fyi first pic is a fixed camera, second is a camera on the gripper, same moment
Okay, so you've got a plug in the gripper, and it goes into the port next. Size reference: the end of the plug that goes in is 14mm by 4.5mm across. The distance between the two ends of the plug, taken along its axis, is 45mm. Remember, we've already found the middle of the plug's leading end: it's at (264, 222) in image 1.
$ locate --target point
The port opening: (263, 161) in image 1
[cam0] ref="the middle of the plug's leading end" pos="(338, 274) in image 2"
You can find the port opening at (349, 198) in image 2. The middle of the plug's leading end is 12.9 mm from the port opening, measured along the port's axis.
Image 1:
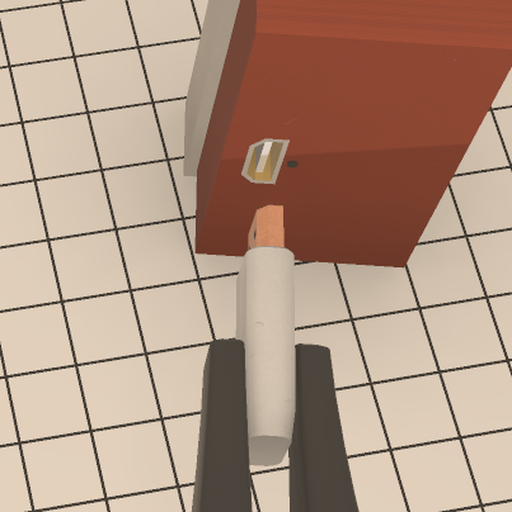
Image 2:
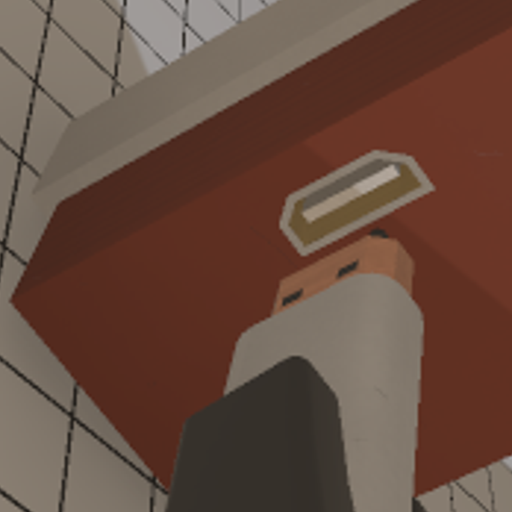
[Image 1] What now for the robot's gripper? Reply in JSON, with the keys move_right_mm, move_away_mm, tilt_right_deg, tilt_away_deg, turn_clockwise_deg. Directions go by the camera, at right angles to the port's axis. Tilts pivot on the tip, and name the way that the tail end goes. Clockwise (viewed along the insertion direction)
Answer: {"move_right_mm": -0.2, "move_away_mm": 0.0, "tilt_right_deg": 0, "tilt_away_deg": 0, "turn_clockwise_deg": 0}
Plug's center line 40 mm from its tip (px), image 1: (265, 426)
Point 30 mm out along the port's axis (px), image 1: (263, 307)
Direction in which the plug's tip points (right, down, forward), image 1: [0.06, -0.91, 0.41]
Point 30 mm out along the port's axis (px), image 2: (316, 393)
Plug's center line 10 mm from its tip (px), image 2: (327, 341)
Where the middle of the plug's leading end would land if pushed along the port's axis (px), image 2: (350, 199)
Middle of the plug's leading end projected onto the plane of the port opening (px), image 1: (264, 161)
